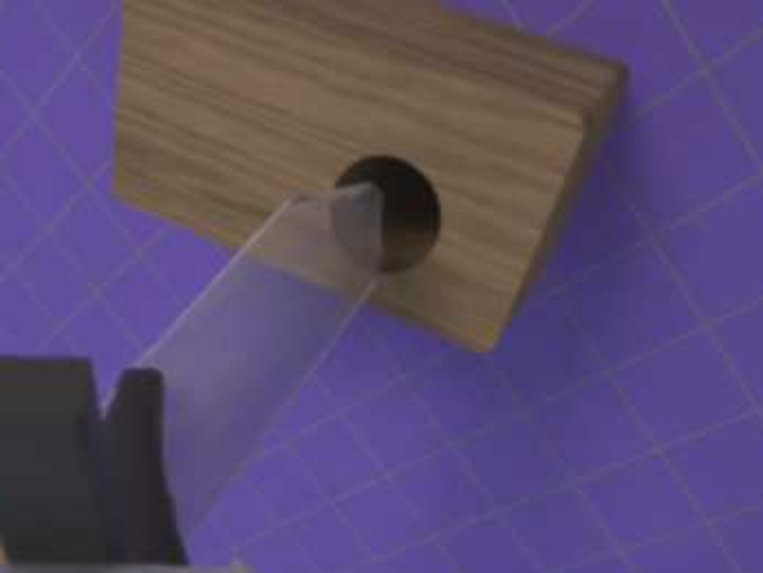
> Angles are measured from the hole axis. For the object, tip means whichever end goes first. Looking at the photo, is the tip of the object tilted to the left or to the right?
To the right.

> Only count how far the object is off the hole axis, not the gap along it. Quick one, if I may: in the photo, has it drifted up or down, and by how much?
Up, 4 mm

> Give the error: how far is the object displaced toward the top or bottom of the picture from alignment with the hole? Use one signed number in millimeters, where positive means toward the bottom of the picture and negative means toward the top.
-4 mm

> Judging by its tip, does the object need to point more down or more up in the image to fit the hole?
down

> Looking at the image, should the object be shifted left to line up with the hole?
No

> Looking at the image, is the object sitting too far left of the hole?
Yes
